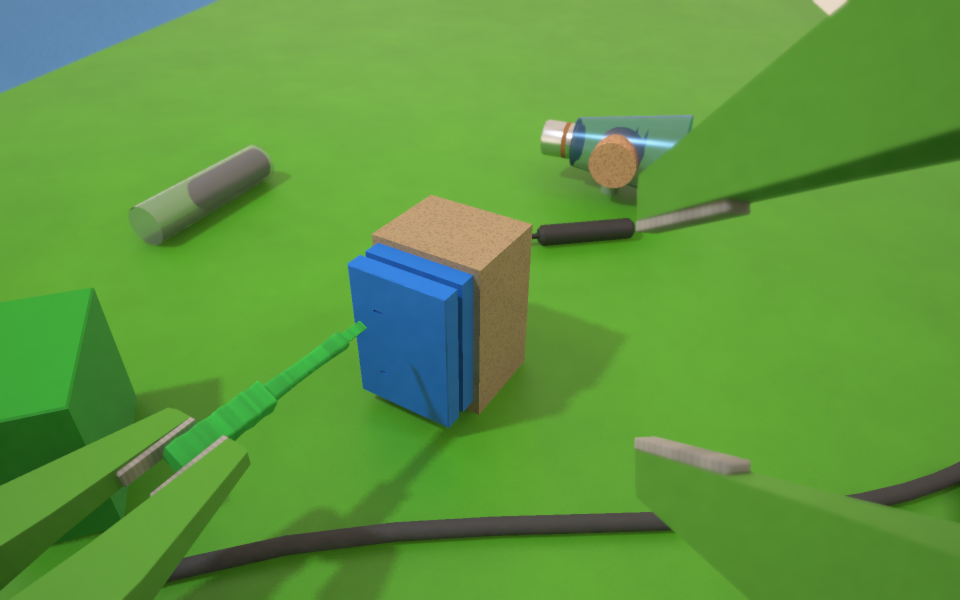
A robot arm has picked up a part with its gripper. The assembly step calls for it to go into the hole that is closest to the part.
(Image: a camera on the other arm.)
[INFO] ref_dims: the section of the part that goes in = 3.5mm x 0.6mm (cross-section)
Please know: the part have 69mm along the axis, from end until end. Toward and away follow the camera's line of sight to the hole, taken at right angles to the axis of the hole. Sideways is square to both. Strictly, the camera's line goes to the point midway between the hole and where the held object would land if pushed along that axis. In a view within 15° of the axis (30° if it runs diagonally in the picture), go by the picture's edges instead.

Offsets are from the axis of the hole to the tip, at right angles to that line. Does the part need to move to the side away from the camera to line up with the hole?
Yes
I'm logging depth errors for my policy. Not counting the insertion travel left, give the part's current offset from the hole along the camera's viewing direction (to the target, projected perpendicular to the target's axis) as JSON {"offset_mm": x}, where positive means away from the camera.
{"offset_mm": -5.7}
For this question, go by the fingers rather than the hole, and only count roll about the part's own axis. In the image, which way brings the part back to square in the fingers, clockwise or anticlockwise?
anticlockwise
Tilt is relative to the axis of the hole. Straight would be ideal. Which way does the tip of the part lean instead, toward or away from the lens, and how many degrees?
Toward the lens, 2°
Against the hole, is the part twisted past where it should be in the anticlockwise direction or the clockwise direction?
clockwise
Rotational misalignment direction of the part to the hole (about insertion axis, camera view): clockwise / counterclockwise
clockwise
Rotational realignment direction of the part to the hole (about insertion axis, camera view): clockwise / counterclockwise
counterclockwise
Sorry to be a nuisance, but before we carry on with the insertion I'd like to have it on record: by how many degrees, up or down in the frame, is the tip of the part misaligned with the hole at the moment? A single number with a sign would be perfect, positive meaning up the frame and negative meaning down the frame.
-2°
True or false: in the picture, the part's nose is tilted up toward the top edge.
False
